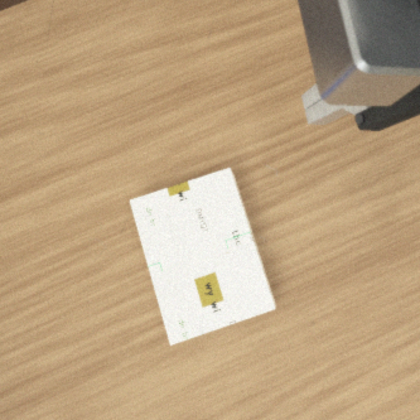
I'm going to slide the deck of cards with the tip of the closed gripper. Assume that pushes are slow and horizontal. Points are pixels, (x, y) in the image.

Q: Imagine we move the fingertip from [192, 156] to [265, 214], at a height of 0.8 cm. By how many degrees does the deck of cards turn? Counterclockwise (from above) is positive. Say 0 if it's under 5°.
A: -41
